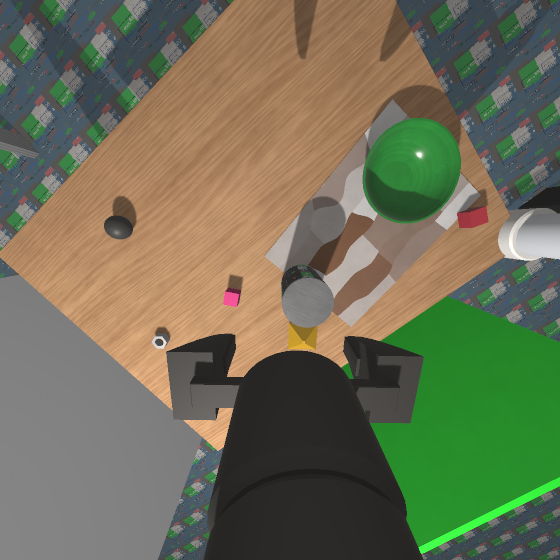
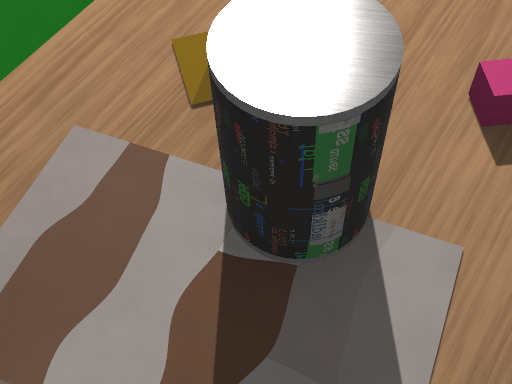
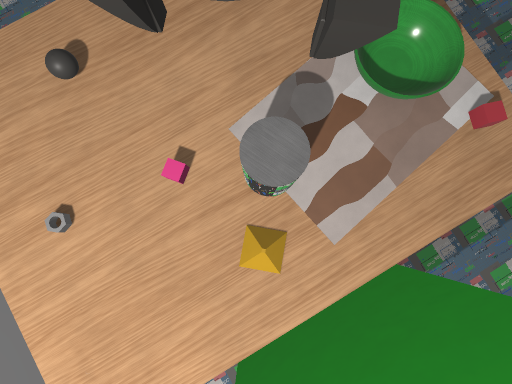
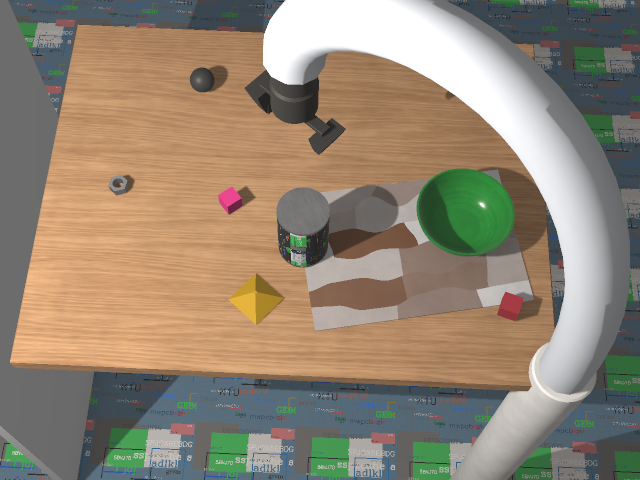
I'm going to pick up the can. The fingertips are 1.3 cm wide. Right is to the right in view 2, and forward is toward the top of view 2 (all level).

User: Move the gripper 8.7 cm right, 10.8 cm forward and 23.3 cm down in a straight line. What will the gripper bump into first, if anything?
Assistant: Nothing
